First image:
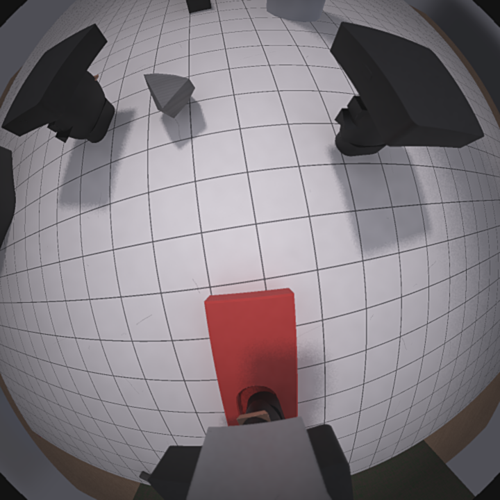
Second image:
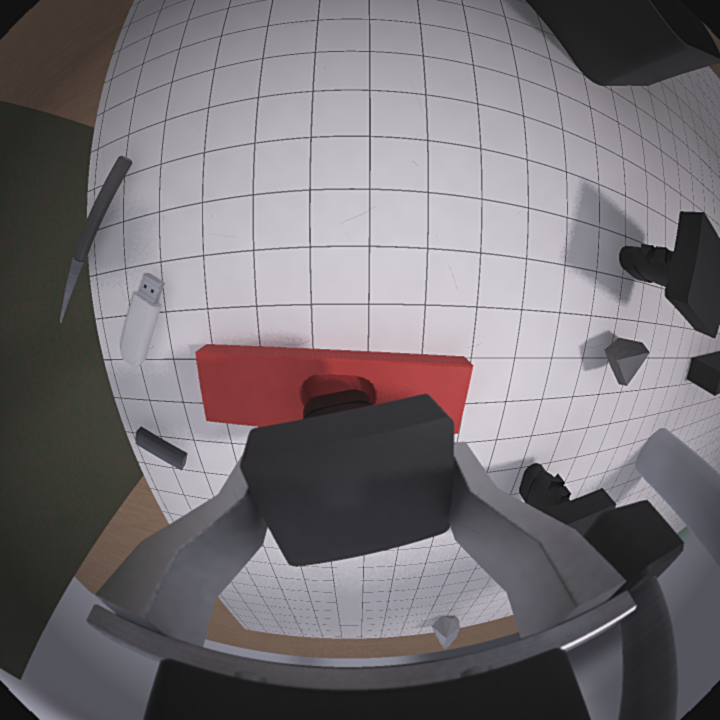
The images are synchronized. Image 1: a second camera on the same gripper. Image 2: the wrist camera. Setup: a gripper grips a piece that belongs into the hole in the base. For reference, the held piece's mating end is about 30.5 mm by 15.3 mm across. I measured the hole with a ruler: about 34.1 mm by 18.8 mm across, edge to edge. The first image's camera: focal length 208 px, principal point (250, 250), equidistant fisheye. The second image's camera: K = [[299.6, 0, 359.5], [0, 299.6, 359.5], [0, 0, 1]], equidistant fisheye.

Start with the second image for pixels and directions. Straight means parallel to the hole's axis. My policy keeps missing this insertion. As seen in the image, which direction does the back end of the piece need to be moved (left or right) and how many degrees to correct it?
Left, 8 degrees
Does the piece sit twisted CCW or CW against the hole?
It sits twisted 11° CCW.
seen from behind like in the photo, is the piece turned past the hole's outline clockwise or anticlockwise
anticlockwise
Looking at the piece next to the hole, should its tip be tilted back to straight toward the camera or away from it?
Its tip should be tilted back toward the camera.
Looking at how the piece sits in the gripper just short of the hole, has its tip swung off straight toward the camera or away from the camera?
Its tip has swung 3° away from the camera.
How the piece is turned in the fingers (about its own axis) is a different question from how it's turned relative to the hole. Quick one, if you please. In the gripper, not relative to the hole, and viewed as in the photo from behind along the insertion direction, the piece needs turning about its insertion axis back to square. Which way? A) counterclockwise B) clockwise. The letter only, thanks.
B
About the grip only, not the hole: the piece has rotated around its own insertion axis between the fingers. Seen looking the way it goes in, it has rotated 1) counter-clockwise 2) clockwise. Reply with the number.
1
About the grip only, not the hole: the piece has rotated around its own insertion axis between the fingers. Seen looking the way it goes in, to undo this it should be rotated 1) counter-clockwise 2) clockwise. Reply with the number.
2
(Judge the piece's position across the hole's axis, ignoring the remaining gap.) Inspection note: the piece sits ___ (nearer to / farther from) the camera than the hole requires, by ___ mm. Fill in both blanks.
Farther from, 4.7 mm
